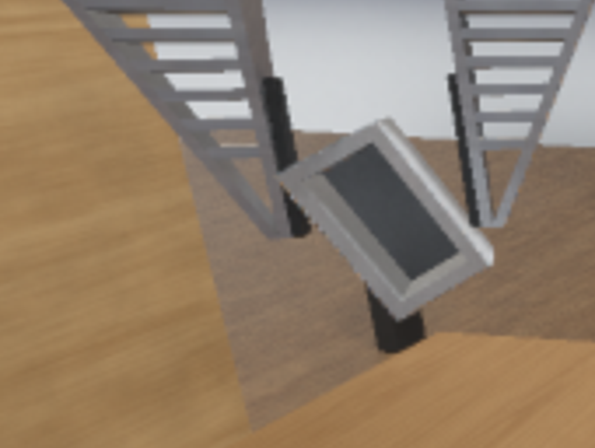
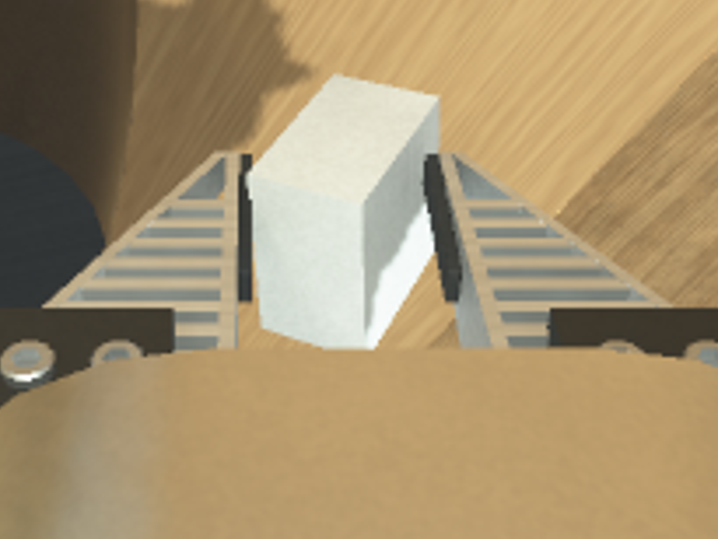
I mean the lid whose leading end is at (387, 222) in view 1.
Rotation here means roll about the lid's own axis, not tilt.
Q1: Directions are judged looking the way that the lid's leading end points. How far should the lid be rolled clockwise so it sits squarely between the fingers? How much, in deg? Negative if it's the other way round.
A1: -28
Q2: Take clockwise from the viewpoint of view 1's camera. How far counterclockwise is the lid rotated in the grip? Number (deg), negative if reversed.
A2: 28
